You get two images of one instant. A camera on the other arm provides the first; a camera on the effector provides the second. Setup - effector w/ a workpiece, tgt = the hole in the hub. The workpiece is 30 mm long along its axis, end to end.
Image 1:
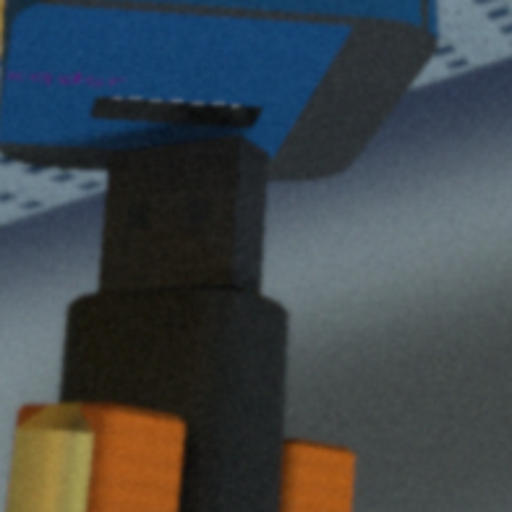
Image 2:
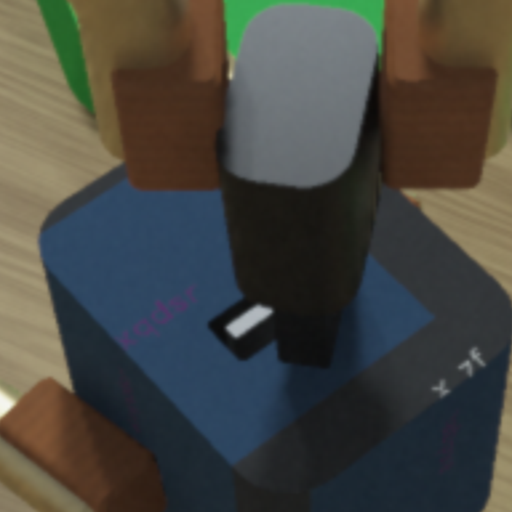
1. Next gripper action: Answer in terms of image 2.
Tilt the workpiece's tail end 2° right, pivoting on its tip. Turn it 39° clockwise, as seen from its tail end. Shift the workpiece 3.1 mm left and 1.7 mm to the far side. Then push it straight in.
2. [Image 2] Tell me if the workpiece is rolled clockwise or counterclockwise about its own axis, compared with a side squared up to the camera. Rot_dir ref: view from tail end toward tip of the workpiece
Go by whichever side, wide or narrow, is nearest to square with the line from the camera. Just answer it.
Clockwise
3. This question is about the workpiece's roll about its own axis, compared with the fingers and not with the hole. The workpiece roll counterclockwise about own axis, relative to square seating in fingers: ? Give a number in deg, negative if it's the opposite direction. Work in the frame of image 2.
-11
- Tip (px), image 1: (188, 150)
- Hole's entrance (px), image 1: (176, 112)
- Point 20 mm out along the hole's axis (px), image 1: (170, 375)
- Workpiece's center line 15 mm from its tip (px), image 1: (175, 343)
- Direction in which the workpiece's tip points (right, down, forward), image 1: [0.06, -0.93, 0.37]
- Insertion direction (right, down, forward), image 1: [0.01, -0.93, 0.37]
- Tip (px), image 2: (317, 307)
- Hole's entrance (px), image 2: (280, 303)
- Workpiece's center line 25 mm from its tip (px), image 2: (301, 132)
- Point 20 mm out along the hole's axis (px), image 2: (273, 163)
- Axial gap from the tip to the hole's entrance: 1.9 mm
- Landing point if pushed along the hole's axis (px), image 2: (317, 319)
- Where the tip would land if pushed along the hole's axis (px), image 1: (188, 127)
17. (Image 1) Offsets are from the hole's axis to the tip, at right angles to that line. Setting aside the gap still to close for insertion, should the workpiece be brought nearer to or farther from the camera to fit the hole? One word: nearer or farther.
nearer
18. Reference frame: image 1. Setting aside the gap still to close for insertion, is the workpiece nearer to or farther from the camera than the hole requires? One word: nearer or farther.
farther
